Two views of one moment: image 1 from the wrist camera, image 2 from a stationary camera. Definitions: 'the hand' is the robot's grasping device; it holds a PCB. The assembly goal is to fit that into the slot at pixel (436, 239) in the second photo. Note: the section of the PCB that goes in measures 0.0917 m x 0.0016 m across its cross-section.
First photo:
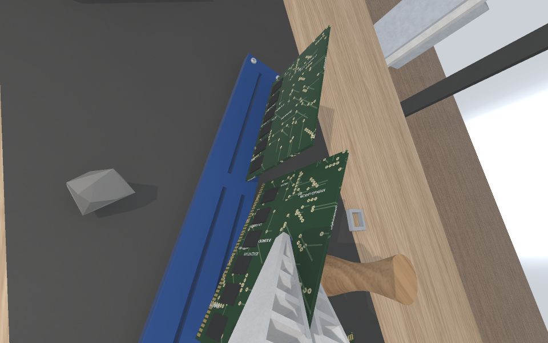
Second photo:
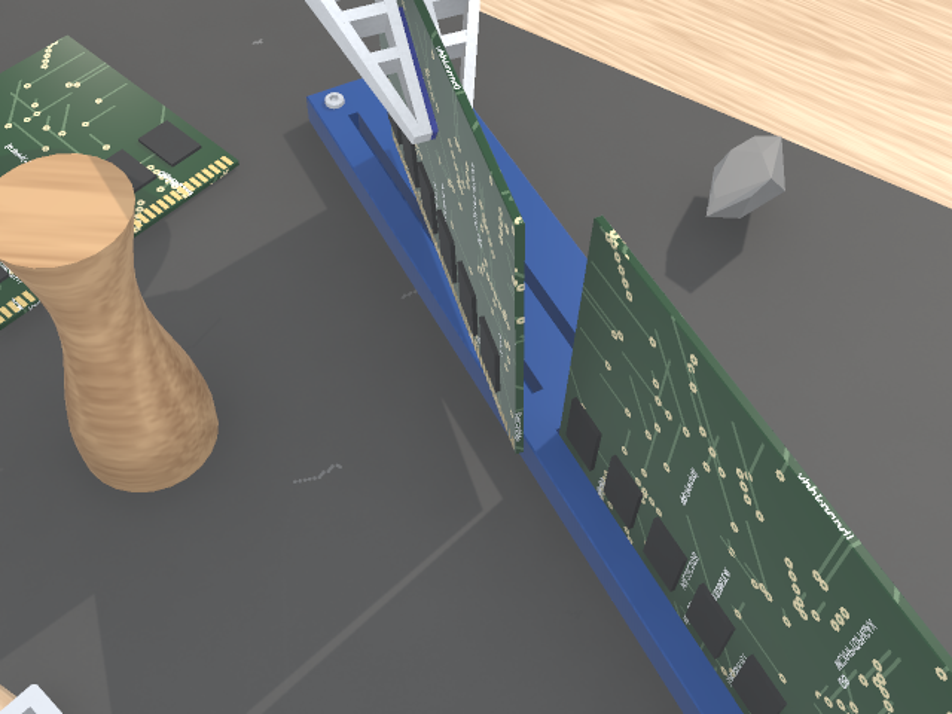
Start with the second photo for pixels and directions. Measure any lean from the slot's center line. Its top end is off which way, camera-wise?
Toward the camera.
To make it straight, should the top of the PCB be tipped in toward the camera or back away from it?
It should be tipped 2 degrees back away from the camera.
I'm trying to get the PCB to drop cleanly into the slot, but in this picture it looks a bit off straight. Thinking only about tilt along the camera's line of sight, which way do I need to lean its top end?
Away from the camera
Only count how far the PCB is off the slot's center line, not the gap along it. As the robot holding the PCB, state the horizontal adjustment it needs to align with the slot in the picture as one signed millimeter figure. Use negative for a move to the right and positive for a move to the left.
+3 mm
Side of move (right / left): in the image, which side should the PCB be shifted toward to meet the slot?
Left
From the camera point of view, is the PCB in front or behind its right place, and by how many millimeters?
In front, 13 mm
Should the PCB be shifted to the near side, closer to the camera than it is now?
No
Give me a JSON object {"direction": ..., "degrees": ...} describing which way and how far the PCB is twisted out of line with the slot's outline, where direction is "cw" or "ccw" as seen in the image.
{"direction": "cw", "degrees": 10}
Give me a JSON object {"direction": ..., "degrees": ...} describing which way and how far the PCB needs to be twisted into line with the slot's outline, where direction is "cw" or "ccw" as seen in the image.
{"direction": "ccw", "degrees": 10}
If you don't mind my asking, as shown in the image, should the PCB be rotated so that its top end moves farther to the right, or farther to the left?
Its top end should move 3° farther to the right.
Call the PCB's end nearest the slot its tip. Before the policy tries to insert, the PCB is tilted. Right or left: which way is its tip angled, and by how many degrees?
Right, 3 degrees
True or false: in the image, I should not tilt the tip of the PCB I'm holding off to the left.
False
